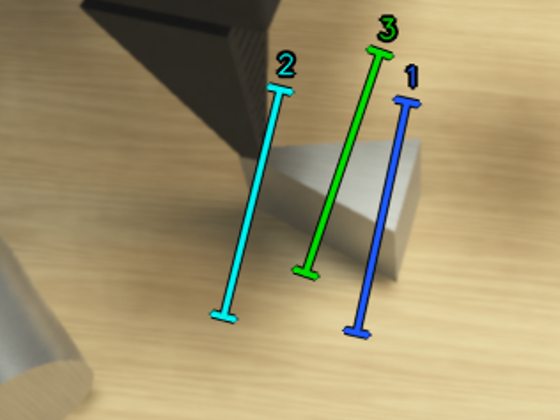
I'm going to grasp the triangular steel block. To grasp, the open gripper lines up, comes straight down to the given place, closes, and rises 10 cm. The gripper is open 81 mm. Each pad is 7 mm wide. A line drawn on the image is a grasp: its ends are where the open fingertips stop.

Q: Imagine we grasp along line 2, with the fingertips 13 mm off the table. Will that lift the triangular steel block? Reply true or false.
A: true
